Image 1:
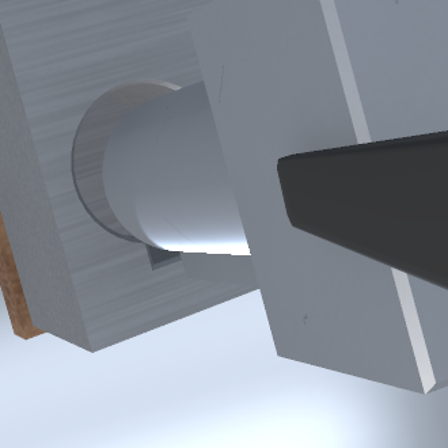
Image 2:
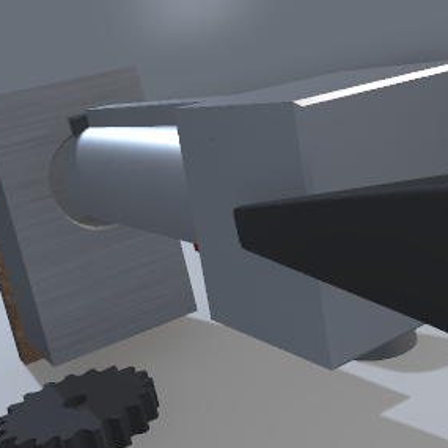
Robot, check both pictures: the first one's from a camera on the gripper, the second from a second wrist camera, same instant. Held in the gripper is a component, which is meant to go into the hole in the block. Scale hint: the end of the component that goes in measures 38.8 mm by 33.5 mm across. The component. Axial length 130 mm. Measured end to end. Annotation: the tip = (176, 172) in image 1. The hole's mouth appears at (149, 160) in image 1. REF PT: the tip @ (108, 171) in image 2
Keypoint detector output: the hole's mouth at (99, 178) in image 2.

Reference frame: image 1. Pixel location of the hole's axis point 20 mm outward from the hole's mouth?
(186, 161)
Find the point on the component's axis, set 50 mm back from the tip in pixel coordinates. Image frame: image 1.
(266, 159)
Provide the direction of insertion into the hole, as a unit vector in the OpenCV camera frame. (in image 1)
[-0.42, 0.02, 0.91]
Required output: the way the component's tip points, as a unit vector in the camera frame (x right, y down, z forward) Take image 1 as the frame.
[-0.33, 0.08, 0.94]
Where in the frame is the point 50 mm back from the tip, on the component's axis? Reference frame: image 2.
(184, 179)
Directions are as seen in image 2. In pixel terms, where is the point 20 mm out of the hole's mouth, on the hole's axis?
(118, 178)
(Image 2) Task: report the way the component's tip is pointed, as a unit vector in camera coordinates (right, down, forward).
[-0.51, -0.08, 0.86]
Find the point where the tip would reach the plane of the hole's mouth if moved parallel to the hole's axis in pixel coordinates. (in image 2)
(96, 171)
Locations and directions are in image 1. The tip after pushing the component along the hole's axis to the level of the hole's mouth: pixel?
(153, 172)
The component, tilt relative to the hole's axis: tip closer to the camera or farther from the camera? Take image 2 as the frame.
Closer
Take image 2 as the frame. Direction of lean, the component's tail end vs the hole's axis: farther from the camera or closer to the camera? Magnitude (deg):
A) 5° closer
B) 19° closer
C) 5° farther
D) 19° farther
C
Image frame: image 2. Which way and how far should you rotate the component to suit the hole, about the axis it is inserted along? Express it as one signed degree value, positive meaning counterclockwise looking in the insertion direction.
+2°
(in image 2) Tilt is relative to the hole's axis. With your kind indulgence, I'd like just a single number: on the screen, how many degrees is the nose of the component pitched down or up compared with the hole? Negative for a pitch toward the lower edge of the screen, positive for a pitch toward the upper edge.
+4°
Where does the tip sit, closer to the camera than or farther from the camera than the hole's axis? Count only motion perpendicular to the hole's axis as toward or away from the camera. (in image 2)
Closer
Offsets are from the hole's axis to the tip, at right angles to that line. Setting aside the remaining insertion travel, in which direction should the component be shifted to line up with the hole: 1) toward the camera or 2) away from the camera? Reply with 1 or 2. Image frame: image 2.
2
